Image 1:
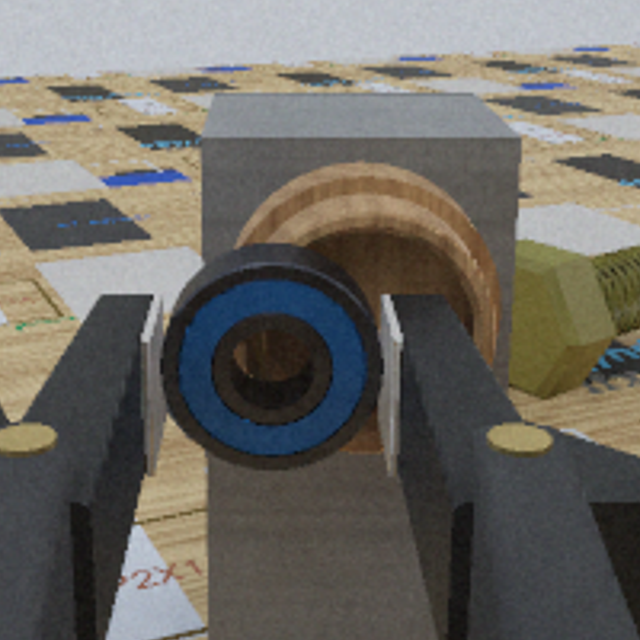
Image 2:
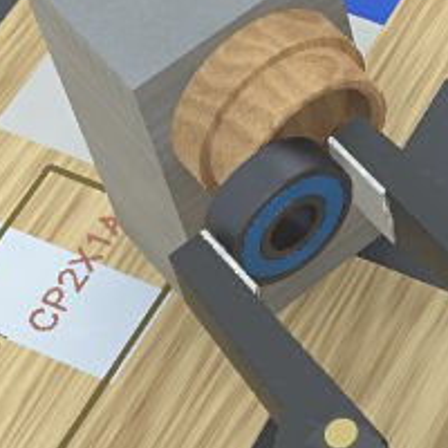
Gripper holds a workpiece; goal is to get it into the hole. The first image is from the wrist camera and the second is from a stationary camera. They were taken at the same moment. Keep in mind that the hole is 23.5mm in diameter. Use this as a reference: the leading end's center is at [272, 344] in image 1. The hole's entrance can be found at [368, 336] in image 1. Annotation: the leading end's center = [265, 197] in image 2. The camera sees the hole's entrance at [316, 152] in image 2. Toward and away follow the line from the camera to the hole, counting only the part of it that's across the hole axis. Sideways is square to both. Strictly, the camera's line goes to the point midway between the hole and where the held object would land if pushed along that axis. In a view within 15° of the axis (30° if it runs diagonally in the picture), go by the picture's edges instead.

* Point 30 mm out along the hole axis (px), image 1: [395, 458]
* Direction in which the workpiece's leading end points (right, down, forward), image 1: [0.00, -0.27, 0.96]
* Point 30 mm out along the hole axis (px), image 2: [434, 272]
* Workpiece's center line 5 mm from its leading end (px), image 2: [283, 217]
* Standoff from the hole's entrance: 0.6 mm
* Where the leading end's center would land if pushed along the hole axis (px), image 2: [262, 194]
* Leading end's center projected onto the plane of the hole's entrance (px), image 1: [272, 342]
